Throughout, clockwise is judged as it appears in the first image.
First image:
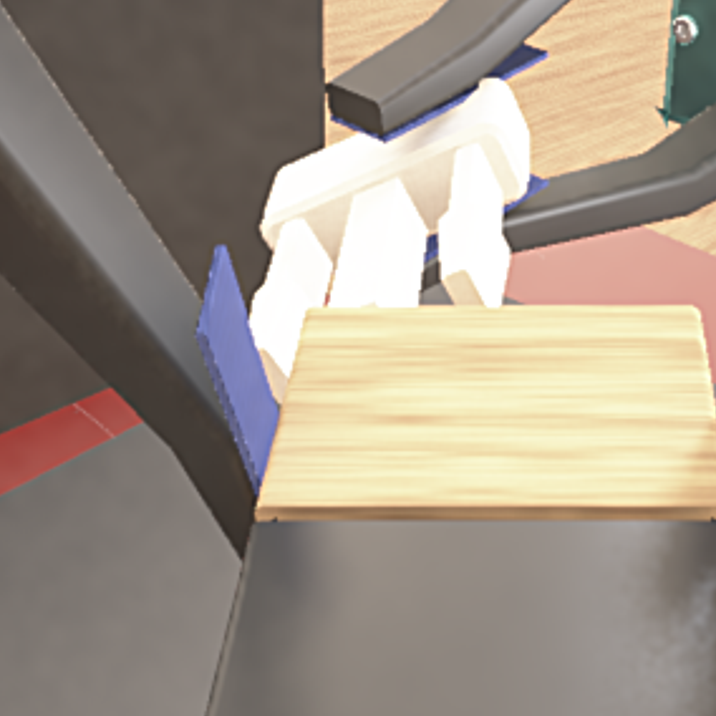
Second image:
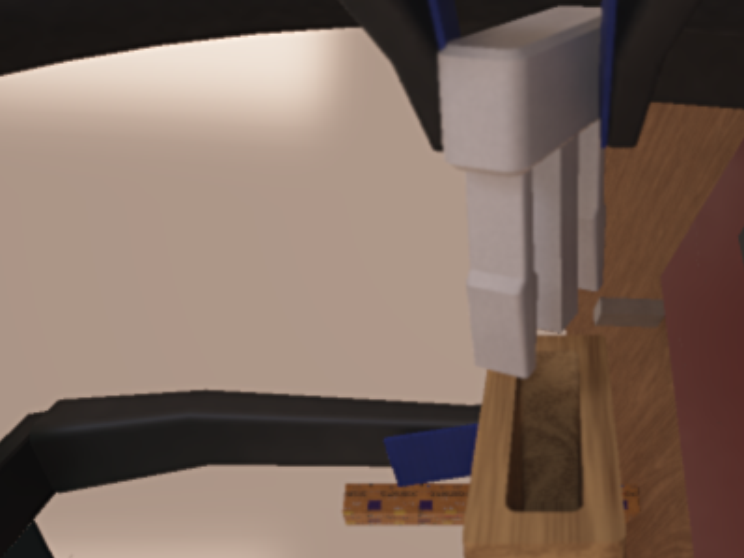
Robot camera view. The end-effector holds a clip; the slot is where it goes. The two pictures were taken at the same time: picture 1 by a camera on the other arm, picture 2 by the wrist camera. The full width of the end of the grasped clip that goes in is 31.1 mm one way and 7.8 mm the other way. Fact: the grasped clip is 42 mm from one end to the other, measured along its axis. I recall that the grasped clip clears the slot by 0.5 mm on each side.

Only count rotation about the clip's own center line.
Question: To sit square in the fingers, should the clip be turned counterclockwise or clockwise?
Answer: clockwise
